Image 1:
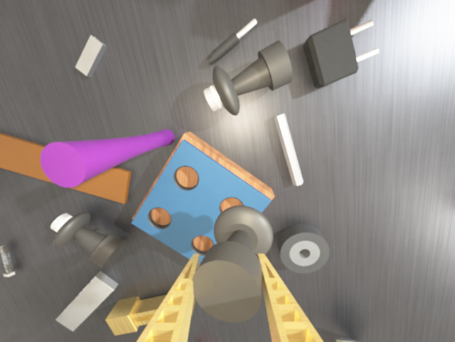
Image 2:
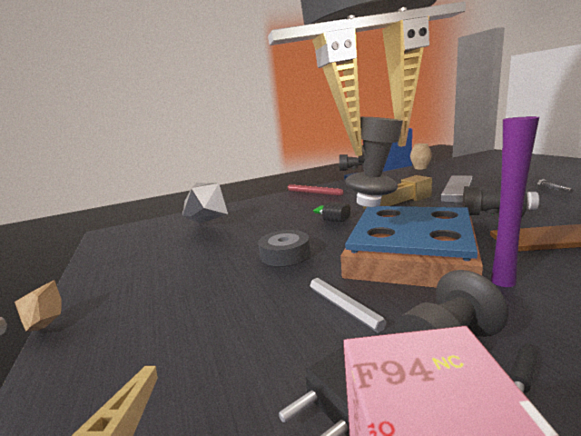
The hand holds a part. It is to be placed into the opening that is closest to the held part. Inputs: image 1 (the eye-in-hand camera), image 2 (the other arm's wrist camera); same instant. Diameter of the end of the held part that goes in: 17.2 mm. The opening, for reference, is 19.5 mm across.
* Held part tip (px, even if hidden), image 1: (245, 222)
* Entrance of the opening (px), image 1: (231, 208)
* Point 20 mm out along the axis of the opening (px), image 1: (230, 221)
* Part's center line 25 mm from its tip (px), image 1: (239, 242)
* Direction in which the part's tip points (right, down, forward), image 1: [0.23, -0.21, 0.95]
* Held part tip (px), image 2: (368, 203)
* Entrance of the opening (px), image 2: (380, 232)
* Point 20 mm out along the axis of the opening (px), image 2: (380, 207)
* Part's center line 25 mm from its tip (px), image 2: (373, 170)
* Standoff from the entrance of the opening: 26 mm
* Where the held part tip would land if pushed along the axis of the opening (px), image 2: (369, 235)
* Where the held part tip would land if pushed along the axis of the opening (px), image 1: (244, 206)
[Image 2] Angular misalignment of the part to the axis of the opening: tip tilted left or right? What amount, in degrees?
10° left
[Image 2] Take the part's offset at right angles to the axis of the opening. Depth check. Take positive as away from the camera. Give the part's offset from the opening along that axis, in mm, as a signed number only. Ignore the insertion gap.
-7
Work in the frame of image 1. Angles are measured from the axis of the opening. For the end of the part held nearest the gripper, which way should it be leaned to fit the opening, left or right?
right
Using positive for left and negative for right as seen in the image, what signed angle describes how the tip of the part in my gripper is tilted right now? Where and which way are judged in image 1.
-9°
